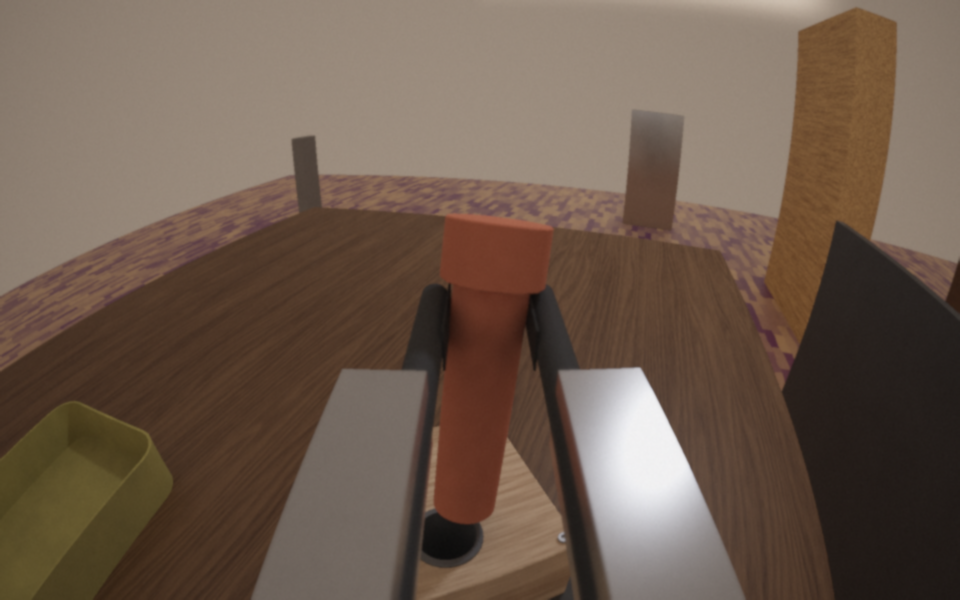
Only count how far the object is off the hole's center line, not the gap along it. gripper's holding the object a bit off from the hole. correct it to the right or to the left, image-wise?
to the left
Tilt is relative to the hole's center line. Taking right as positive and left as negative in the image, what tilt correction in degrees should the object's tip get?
7.6°
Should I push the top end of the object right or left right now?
Left
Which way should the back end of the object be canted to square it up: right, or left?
It should be canted left.
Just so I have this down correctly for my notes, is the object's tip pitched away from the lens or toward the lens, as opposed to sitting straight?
Toward
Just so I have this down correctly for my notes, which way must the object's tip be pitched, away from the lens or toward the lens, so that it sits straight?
Away
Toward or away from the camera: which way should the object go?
Toward the camera
